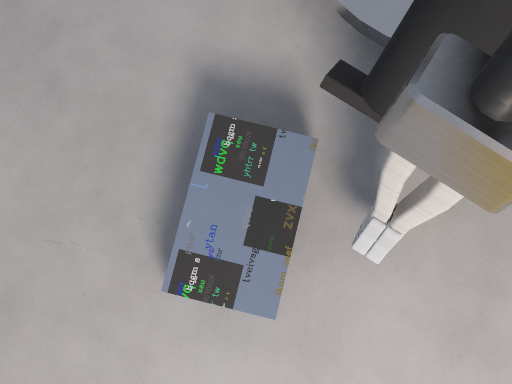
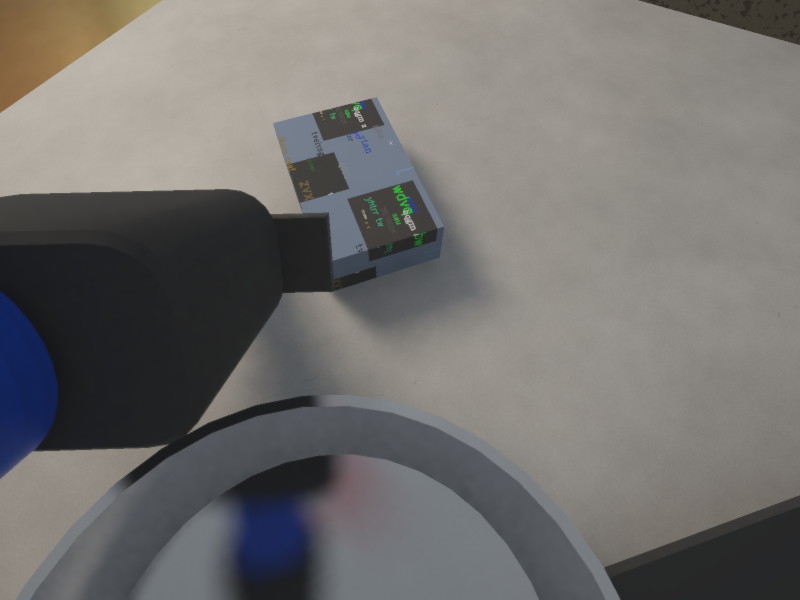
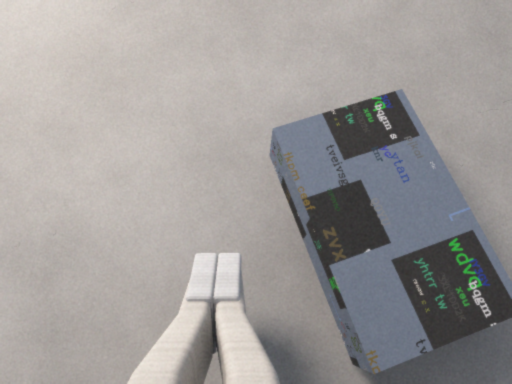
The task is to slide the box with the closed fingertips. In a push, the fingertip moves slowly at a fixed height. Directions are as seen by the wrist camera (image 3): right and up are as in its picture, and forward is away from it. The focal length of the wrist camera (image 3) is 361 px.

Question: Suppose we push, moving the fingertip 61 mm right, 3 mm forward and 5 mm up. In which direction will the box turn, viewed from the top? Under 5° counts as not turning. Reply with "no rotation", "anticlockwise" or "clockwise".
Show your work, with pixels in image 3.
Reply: The push goes from (219, 280) to (403, 263).
In image 3, it goes mostly right.
The center of mass is at (378, 221). Projected to the push's height, it's at (382, 217).
The push's line passes below the center of mass.
Pushing right, below the center of mass, turns it counterclockwise.
Answer: anticlockwise

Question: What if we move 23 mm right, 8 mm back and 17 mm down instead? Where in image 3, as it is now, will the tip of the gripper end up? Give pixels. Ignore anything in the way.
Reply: (293, 343)
